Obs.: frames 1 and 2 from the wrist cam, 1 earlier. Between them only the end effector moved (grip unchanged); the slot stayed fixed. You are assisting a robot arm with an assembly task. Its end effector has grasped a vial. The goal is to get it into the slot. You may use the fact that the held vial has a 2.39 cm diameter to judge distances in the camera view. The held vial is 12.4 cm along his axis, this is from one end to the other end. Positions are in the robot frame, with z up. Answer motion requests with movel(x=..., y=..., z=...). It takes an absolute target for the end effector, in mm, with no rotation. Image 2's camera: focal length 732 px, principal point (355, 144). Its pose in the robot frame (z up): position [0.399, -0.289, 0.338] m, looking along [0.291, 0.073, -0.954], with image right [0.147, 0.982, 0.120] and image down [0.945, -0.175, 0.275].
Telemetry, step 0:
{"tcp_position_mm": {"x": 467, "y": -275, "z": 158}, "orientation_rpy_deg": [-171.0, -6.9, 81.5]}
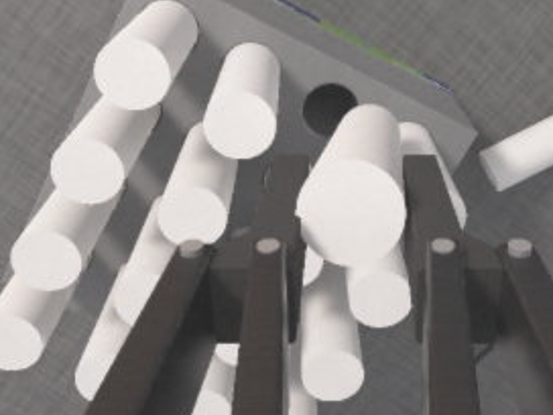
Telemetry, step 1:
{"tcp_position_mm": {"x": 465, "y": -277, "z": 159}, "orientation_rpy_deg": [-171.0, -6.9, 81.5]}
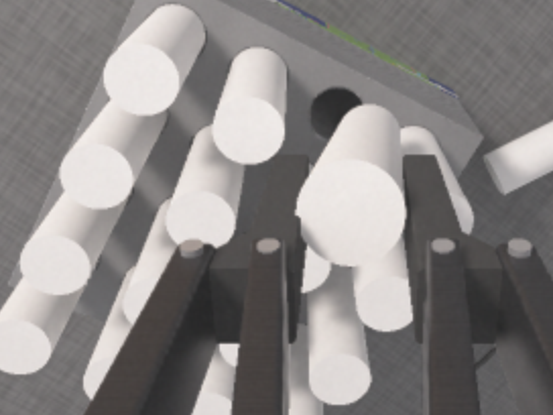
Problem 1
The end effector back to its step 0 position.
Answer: movel(x=467, y=-275, z=158)
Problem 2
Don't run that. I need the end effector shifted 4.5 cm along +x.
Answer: movel(x=510, y=-277, z=159)
